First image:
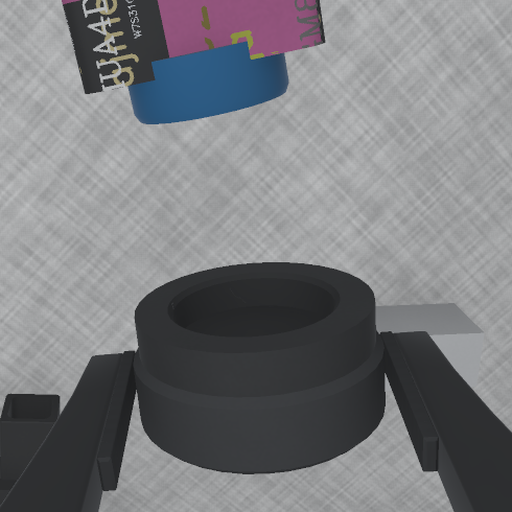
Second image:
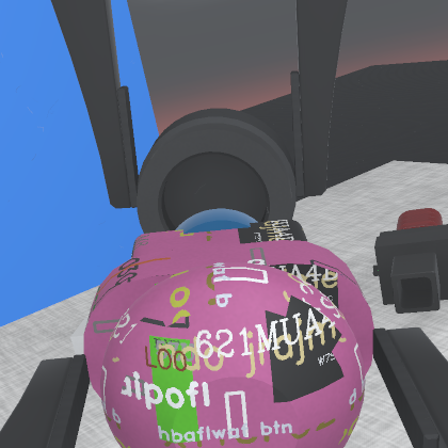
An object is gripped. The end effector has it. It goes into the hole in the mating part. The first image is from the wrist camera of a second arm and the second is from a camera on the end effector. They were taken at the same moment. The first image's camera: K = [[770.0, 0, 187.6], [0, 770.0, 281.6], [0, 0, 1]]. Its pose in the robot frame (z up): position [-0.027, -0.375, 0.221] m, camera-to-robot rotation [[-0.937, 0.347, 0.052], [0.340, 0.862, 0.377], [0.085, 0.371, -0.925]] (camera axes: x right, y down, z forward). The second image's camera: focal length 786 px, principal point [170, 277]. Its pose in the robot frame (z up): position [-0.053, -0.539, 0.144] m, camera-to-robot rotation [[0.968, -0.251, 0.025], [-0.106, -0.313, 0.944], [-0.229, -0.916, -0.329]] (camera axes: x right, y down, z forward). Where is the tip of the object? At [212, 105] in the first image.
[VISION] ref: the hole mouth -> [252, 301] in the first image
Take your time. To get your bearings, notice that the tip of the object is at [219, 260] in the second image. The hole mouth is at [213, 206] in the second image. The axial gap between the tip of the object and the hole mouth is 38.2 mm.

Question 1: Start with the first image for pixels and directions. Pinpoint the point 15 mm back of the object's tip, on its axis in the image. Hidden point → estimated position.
[195, 20]
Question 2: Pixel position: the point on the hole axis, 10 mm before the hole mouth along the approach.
[248, 253]
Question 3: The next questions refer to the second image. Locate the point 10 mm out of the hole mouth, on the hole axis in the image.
[210, 217]
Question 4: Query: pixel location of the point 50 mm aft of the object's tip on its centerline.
[228, 352]
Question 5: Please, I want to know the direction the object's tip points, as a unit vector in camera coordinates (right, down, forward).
[0.02, -0.39, 0.92]
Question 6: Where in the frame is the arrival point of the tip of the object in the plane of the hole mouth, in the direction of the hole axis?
[228, 211]
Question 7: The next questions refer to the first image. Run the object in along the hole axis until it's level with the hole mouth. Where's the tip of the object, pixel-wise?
[230, 299]
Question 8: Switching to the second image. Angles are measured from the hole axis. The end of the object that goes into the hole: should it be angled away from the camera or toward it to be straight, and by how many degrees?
Toward the camera, 2°
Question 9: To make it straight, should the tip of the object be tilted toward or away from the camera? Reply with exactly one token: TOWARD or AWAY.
TOWARD
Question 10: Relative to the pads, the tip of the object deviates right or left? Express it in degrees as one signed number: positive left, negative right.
0
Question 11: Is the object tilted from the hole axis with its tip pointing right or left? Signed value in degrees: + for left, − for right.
6
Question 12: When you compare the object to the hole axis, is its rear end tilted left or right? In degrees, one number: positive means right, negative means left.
6
